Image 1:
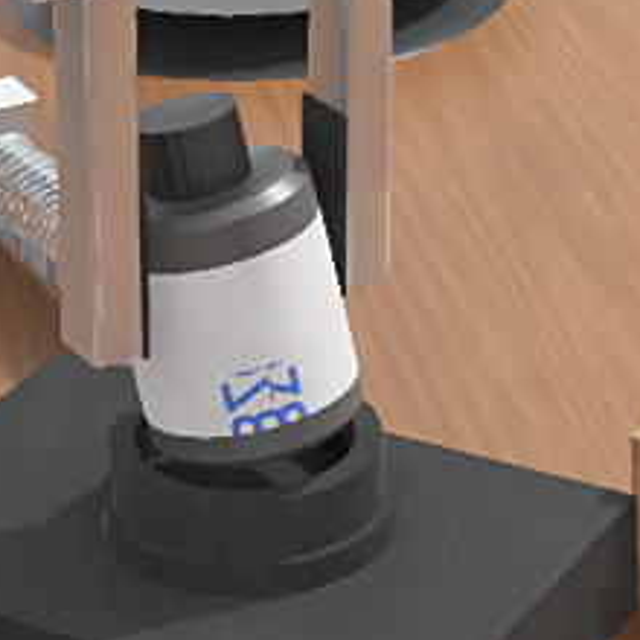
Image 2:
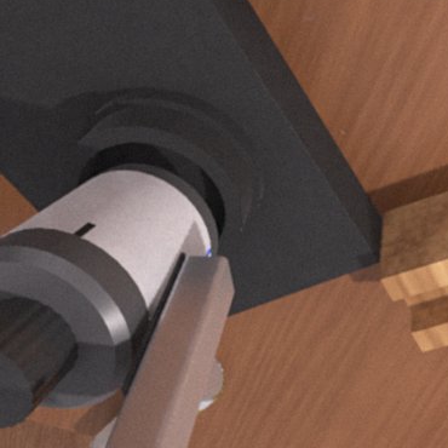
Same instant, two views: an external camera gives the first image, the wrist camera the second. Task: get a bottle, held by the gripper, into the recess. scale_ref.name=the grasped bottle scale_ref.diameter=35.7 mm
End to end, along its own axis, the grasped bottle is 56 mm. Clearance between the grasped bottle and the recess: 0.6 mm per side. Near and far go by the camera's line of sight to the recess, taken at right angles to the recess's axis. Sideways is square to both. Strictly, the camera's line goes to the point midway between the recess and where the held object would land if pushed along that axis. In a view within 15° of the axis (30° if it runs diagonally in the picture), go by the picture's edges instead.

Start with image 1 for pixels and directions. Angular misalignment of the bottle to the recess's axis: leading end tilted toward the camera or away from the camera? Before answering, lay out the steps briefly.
If it were straight, the bottle would be seen about 61° from end-on
It's seen about 67° from end-on
Its rear end leans 67 - 61 = 6° away from the camera, so its leading end points toward the camera
Final answer: toward

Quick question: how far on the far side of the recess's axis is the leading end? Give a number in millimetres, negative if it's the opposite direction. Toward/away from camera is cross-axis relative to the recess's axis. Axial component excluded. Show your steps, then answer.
Image 1: leading end at (259,424), recess at (244,433)
Image 2: leading end at (152,227), recess at (152,206)
Let g be the gap along the axis, d the offset away from image 1's camera, and s the offset to the right in image 1
s ≈ 2.6 mm
In image 1 it looks 1.4 mm out along the axis: 0.87 g + 0.49 d = 1.4
In image 2 it looks 4.5 mm out along the axis: 0.67 g - 0.74 d - 0.05 s = 4.5
Solving: g = 3.4 mm, d = -3.2 mm
Final answer: -3.2

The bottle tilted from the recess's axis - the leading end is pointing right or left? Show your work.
Leading end at (259,424)
50 mm back along its center line: (190,146)
If it were straight, that would be at (245,151)
The difference has a component of 54.8 px left
At about 6.24 px/mm, that's 54.8 / 6.24 = 8.8 mm
Its rear end leans asin(8.8 / 50) = 10° that way, so its leading end points right
Final answer: right

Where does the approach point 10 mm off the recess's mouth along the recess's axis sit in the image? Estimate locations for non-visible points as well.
(241,380)

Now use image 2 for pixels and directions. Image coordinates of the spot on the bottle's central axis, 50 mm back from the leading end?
(7,361)

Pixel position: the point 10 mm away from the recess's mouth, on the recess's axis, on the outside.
(136,230)

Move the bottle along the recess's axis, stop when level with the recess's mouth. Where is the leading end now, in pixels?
(157,219)

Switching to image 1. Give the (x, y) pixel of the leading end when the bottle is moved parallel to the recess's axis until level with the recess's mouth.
(260,442)

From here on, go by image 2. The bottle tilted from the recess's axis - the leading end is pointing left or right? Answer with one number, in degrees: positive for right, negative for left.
10

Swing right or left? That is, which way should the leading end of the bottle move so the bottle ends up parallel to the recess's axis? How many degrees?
left, 10°
